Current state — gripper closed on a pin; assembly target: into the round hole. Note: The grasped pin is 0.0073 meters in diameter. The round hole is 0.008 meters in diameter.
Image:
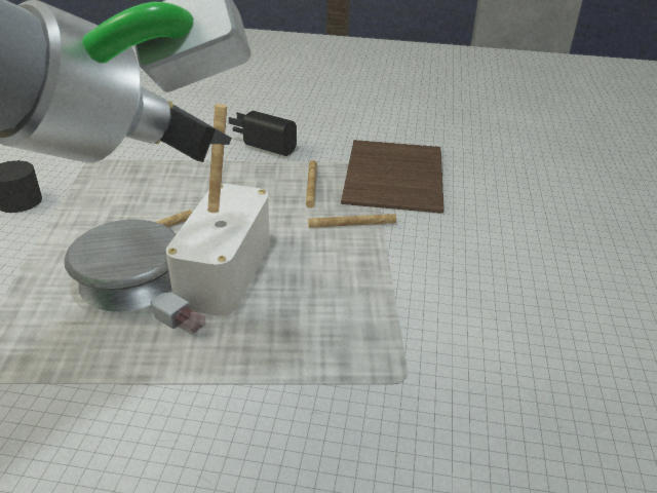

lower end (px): [213, 210]
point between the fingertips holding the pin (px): [222, 136]
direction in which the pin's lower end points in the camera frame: [-0.15, 0.88, 0.45]
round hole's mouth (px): [220, 224]
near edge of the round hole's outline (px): [221, 227]
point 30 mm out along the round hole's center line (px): [217, 183]

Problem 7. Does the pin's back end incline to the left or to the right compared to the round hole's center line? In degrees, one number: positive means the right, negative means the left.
+8.5

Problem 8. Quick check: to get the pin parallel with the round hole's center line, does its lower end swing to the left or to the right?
right
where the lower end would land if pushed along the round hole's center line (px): [214, 226]
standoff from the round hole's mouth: 12.0 mm
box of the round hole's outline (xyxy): [214, 220, 227, 227]
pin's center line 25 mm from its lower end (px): [216, 173]

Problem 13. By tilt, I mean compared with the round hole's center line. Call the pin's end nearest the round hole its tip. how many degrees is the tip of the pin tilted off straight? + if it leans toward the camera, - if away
+6.8°

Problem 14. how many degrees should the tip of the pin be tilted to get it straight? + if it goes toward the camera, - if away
-6.8°
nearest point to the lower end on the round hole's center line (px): [219, 208]
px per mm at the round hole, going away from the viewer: 0.9
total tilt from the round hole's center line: 10.8°
